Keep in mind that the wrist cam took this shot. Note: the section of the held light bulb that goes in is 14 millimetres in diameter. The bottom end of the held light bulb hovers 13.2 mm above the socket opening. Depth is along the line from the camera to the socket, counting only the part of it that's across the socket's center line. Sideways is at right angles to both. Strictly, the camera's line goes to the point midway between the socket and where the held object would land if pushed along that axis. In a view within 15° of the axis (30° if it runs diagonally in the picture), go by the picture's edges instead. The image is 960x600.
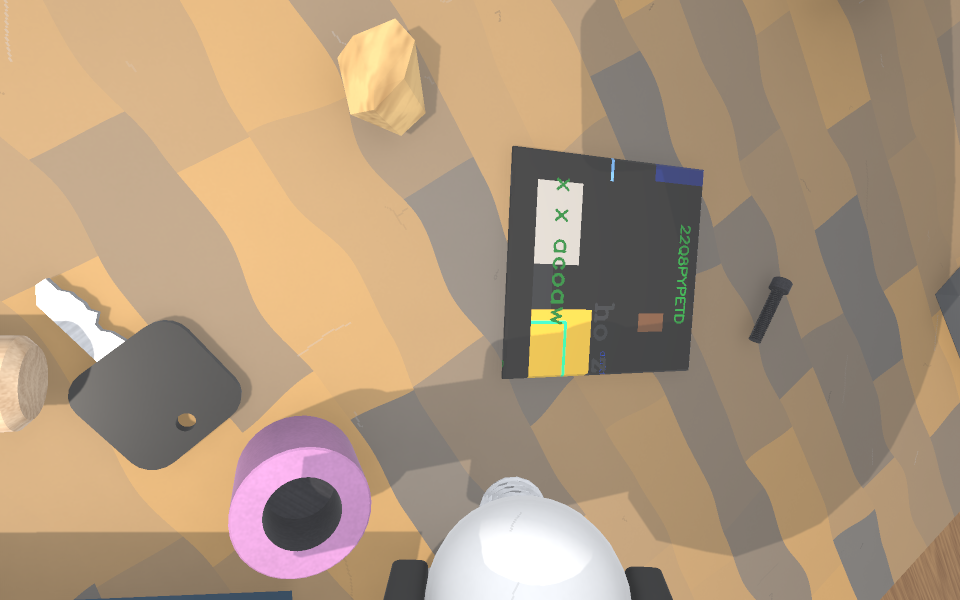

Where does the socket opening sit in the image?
(303, 514)
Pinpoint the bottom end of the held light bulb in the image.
(513, 508)
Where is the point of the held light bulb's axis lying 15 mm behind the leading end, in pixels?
(518, 545)
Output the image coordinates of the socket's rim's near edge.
(284, 483)
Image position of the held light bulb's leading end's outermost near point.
(500, 479)
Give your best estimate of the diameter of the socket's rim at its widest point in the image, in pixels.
83
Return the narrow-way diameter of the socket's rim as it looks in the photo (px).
70
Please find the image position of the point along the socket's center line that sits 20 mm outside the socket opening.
(309, 569)
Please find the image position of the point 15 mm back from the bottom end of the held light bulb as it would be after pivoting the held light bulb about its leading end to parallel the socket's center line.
(548, 545)
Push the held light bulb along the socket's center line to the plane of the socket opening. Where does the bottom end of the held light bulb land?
(488, 482)
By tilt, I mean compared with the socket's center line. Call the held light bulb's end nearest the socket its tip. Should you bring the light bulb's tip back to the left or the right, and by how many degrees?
The left, 18°
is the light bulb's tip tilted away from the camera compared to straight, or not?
yes
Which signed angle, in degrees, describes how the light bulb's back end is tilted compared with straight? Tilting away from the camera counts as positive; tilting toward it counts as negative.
-11°
